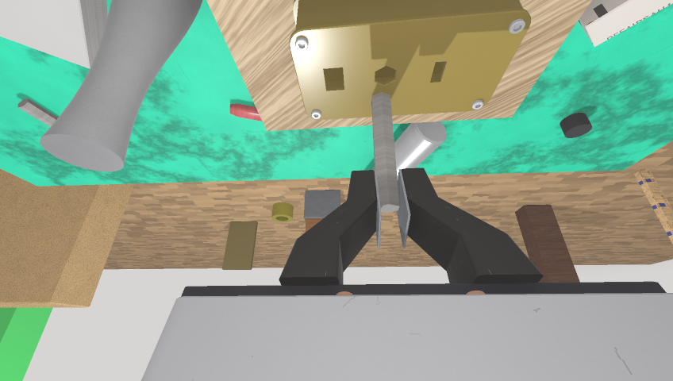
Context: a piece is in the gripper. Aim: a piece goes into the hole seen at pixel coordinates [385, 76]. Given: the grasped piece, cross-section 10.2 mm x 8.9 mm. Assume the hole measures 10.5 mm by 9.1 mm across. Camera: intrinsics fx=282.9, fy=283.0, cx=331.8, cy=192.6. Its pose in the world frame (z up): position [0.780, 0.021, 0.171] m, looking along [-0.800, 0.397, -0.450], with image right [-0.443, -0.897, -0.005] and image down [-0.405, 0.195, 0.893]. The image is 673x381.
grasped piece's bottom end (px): (380, 99)
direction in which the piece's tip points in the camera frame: [0.02, -0.92, 0.40]
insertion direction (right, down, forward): [0.00, -0.89, 0.45]
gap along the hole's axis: 0 mm
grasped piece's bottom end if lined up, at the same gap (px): (385, 76)
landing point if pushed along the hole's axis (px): (380, 98)
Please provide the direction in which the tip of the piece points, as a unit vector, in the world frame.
[0.05, -0.04, -1.00]
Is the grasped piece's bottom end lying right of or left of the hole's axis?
left
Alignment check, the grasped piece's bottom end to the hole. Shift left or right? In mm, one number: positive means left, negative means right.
-3
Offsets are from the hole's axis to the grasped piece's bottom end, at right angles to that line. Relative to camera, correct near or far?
Near
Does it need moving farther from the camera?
No.
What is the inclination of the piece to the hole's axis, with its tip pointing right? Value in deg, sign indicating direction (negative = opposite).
1
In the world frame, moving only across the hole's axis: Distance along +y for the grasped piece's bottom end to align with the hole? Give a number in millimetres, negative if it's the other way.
-6
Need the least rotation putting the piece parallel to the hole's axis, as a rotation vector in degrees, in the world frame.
[2, 3, 0]
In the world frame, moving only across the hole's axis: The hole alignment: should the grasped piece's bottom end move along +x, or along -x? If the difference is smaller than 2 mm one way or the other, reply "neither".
+x
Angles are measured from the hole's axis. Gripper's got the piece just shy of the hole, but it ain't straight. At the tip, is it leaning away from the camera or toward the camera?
Toward
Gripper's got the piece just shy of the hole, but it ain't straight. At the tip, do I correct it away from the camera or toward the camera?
Away
